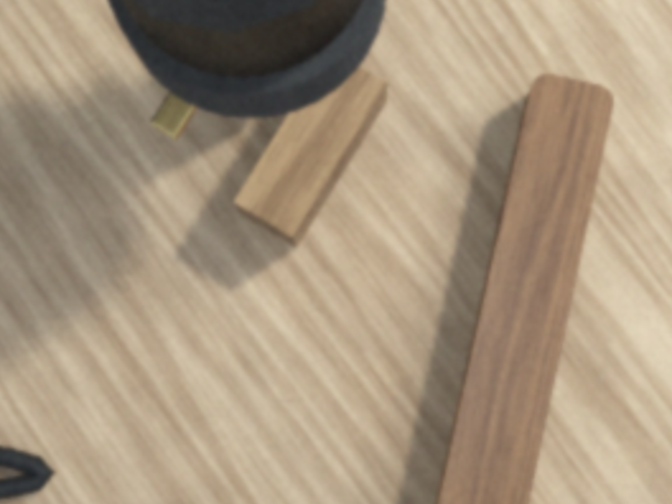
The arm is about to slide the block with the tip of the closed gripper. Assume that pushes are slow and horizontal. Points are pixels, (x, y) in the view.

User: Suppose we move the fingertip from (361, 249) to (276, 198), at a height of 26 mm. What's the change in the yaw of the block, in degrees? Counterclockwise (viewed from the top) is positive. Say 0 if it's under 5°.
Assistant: -28
